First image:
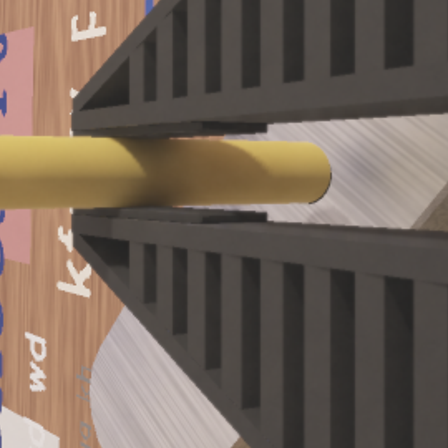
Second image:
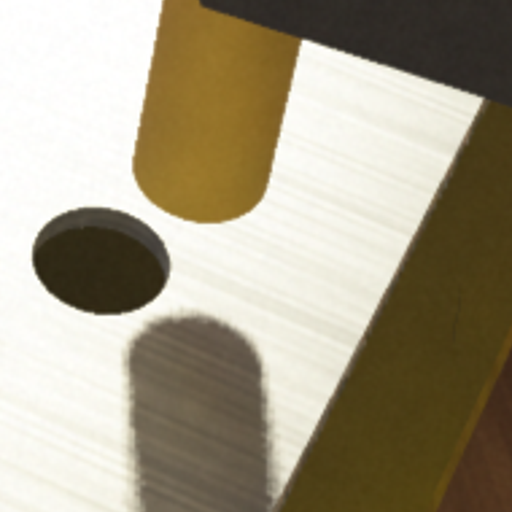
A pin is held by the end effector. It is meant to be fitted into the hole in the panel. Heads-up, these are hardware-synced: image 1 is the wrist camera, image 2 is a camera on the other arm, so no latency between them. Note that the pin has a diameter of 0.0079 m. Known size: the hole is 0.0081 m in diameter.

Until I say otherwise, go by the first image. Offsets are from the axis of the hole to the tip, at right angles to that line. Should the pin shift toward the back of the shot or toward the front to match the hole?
Toward the back
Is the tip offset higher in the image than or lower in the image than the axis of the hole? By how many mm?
0.4 mm higher
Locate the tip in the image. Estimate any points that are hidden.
(302, 172)
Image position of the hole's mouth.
(304, 175)
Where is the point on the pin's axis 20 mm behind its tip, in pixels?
(181, 172)
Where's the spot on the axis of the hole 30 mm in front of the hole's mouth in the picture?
(129, 175)
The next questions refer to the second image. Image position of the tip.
(200, 170)
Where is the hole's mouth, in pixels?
(101, 259)
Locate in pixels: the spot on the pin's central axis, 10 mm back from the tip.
(226, 48)
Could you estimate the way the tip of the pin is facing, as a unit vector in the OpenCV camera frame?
[-0.12, 0.75, 0.66]
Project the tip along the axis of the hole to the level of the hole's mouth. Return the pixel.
(184, 246)
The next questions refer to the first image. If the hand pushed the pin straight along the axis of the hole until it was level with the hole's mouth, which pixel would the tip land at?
(338, 172)
